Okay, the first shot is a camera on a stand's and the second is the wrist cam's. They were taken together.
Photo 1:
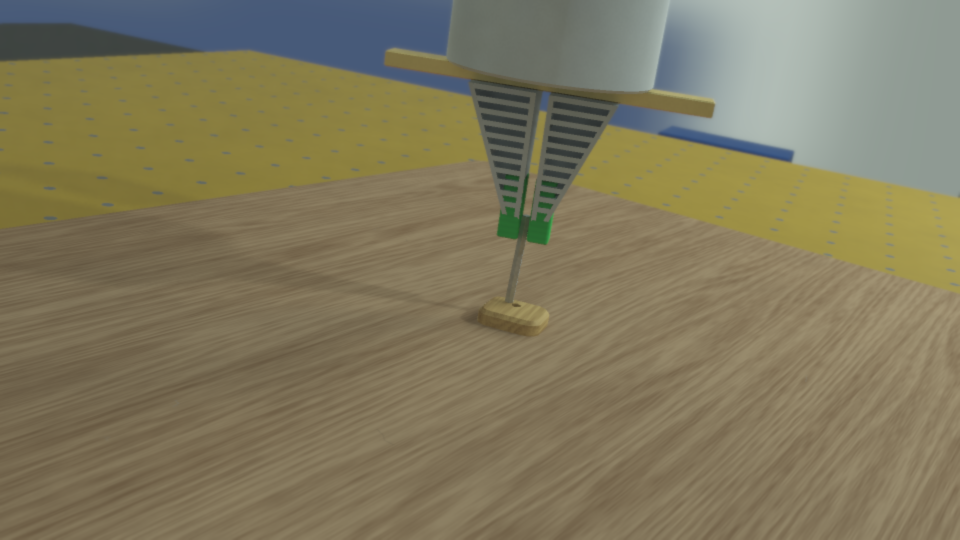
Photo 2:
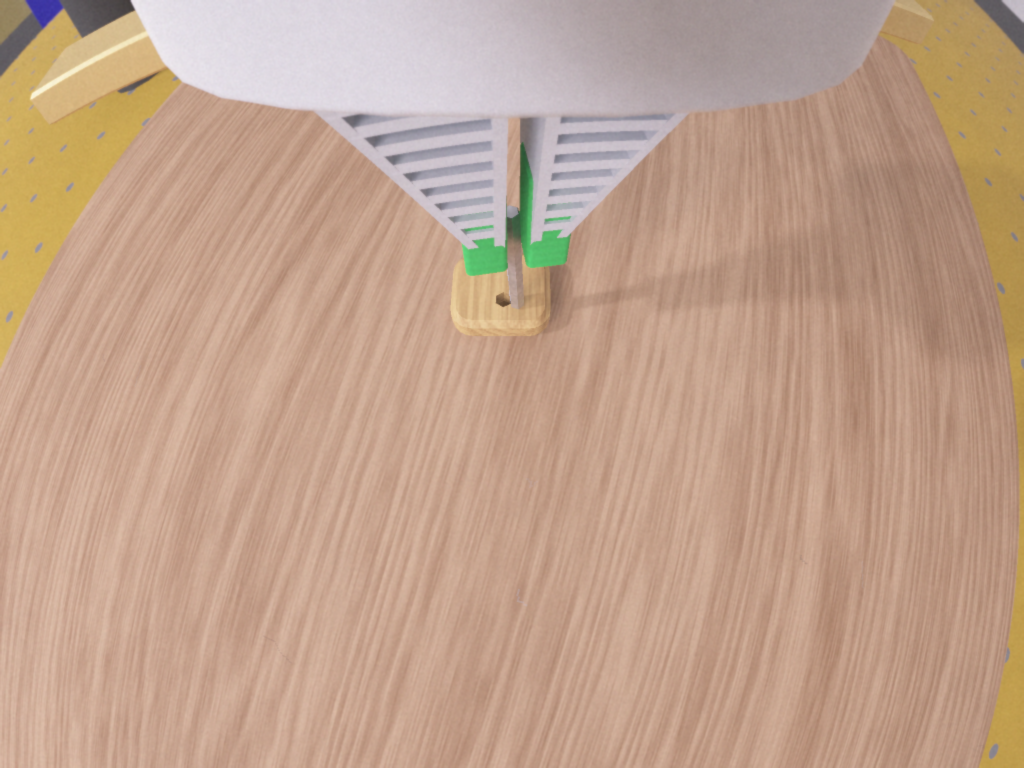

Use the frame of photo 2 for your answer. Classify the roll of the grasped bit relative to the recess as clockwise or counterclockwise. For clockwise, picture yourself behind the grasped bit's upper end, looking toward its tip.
Counterclockwise
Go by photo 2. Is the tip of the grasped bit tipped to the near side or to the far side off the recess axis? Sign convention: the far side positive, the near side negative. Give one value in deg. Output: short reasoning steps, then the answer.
Tip at [517, 303]
30 mm back along its center line: [511, 232]
If it were straight, that would be at [516, 230]
The difference has a component of 1.4 px to the near side
At about 3.85 px/mm, that's 1.4 / 3.85 = 0.4 mm
Its upper end leans asin(0.4 / 30) = 1° that way, so its tip points to the far side
Answer: 1
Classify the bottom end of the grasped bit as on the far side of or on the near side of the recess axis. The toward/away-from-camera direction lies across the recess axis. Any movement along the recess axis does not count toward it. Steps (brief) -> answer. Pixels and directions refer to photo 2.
Photo 2: tip at [517, 303], recess at [503, 299]
Photo 1: tip at [508, 301], recess at [516, 305]
Let g be the gap along the axis, d the offset away from photo 2's camera, and s the offset to the right in photo 2
s ≈ 3.4 mm
In photo 2 it looks -1.2 mm out along the axis: 0.5 g + 0.86 d - 0.02 s = -1.2
In photo 1 it looks 0.9 mm out along the axis: 0.94 g - 0.32 d + 0.07 s = 0.9
Solving: g = 0.2 mm, d = -1.4 mm
Answer: Near side
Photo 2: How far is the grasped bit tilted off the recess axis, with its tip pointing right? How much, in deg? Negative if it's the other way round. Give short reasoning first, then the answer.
Tip at [517, 303]
30 mm back along its center line: [511, 232]
If it were straight, that would be at [516, 230]
The difference has a component of 5.0 px left
At about 4.95 px/mm, that's 5.0 / 4.95 = 1.0 mm
Its upper end leans asin(1.0 / 30) = 2° that way, so its tip points right
Answer: 2
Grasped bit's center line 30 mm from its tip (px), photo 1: [523, 231]
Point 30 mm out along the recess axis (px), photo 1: [528, 234]
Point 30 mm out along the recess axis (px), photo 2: [499, 226]
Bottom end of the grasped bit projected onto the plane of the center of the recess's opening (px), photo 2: [517, 303]
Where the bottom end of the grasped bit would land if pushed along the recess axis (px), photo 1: [508, 302]
